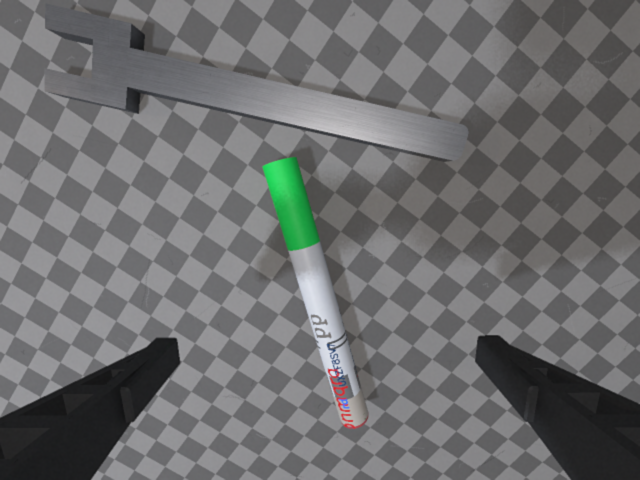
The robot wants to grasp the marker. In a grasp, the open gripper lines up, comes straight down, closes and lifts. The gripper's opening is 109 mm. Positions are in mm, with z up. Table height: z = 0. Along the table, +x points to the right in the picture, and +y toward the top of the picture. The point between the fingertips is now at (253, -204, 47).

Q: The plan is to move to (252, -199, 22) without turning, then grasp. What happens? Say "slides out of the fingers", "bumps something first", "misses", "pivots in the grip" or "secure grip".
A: misses

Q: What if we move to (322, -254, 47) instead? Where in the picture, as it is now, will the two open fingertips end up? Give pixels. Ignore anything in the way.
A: (362, 465) and (639, 465)

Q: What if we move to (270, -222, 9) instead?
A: (253, 339) and (466, 338)

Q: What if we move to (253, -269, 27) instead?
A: (214, 446) and (438, 446)

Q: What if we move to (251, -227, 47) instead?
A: (180, 405) and (462, 404)

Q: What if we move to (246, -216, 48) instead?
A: (161, 380) and (454, 379)

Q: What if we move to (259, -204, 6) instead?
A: (231, 304) and (445, 302)

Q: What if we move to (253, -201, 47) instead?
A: (178, 344) and (476, 343)
